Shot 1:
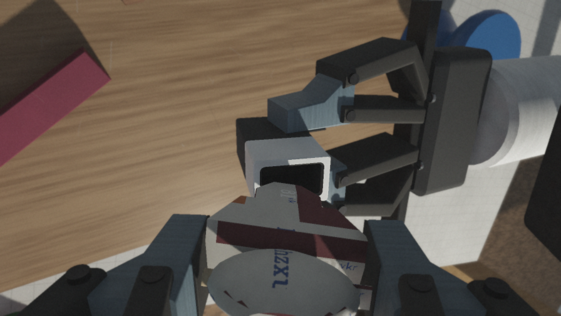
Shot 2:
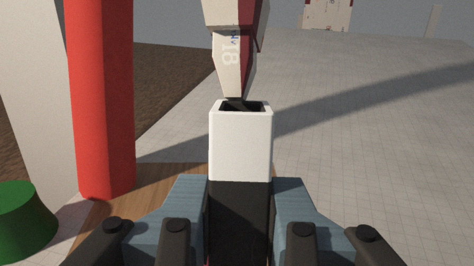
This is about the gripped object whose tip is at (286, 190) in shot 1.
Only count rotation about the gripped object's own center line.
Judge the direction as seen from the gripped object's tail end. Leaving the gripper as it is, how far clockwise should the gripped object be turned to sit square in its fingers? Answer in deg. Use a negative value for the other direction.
-7.7
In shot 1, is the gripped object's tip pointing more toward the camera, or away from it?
Away
